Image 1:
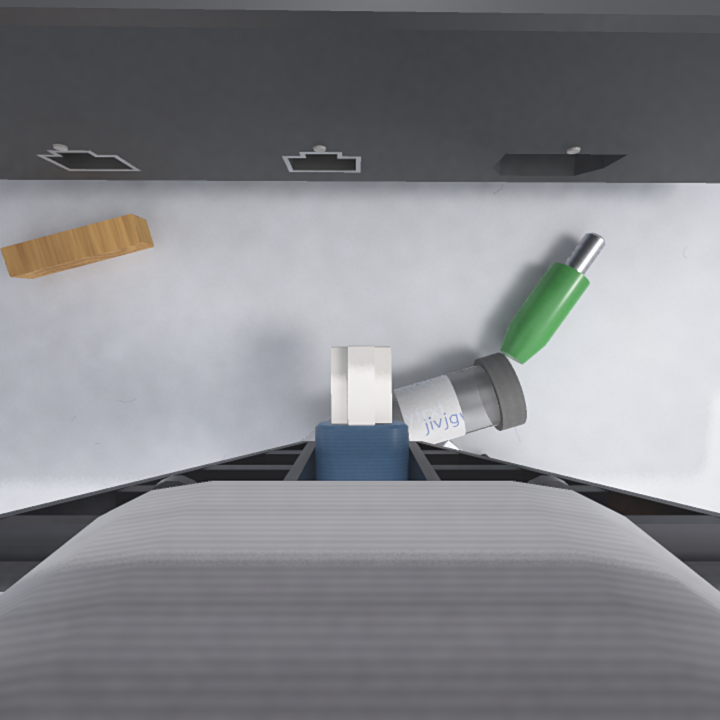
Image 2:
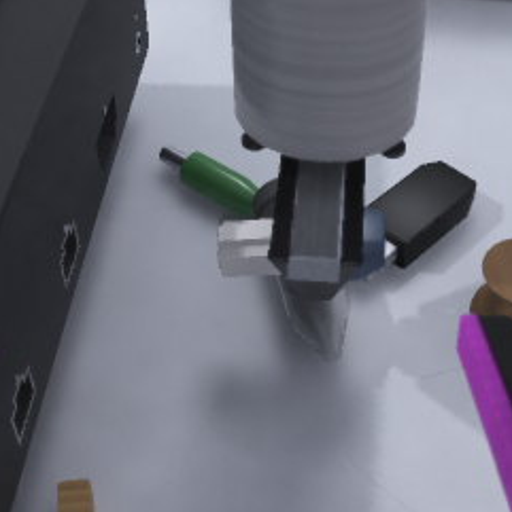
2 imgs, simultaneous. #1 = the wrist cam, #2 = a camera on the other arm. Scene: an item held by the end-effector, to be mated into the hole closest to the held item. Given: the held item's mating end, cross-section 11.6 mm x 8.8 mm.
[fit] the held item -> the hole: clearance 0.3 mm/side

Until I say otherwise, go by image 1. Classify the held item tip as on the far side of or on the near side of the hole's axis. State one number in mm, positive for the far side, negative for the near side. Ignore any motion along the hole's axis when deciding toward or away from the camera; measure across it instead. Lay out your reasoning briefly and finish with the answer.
Image 1: tip at (361, 347), hole at (323, 164)
Image 2: tip at (222, 249), hole at (69, 254)
Let g be the gap along the axis, d the offset away from image 1's camera, and s the offset to the right in image 1
s ≈ 7.1 mm
In image 1 it looks 33.5 mm out along the axis: 0.95 g + 0.3 d - 0.01 s = 33.5
In image 2 it looks -3.8 mm across the axis (down is positive): 0.69 d - 0.72 s = -3.8
Solving: g = 34.7 mm, d = 1.9 mm
Answer: +1.9
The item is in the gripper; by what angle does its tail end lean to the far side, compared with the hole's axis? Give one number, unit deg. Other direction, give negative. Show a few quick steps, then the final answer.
If it were straight, the item would be seen about 95° from end-on
It's seen about 86° from end-on
Its tail end leans 95 - 86 = 9° to the near side, so its tip points to the far side
Answer: -9
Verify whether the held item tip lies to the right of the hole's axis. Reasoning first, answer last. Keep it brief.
Tip at (361, 347), hole at (323, 164)
Gap along the axis ≈ 34.6 mm
Pushed straight in, it lands at (361, 168)
Its miss has a component of 37.7 px right
Scale that way ≈ 5.28 px/mm
Offset = 37.7 / 5.28 = 7.1 mm
Answer: yes
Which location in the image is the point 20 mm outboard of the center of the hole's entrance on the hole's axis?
(324, 272)
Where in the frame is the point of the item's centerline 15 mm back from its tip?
(361, 422)
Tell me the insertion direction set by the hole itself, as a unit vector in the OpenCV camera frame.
[0.00, -0.99, -0.11]
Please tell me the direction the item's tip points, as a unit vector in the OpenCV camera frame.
[-0.01, -1.00, 0.06]
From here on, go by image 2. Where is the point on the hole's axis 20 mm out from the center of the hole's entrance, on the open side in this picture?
(154, 261)
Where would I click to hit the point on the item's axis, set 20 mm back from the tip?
(308, 244)
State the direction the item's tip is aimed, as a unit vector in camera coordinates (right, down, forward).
[-0.97, 0.07, 0.24]
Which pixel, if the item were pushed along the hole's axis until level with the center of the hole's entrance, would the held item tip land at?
(77, 239)
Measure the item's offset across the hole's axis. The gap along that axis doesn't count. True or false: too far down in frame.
False
